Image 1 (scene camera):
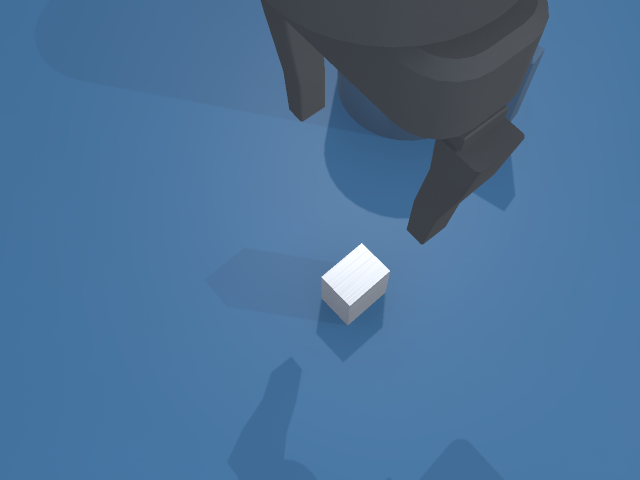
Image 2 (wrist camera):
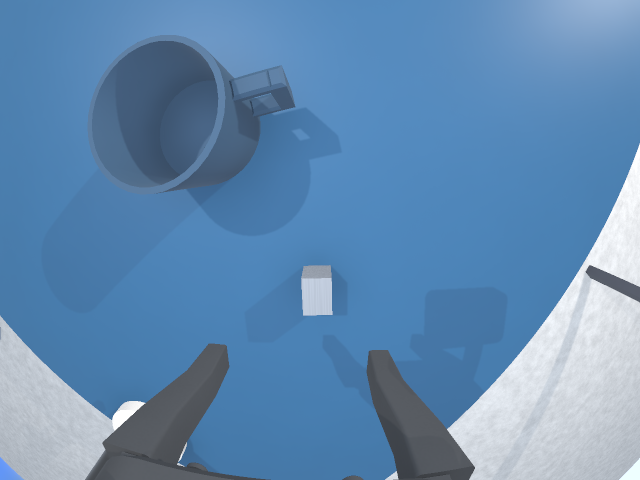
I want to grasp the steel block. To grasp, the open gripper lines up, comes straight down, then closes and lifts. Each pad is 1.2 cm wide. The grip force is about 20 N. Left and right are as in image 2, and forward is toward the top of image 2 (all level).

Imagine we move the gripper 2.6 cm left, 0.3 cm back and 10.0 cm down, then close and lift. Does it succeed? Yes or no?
No

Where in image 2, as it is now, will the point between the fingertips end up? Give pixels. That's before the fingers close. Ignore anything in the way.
(272, 286)

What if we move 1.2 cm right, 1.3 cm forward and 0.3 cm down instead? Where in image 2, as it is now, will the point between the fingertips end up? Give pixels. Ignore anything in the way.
(324, 333)

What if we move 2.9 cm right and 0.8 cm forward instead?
(365, 346)
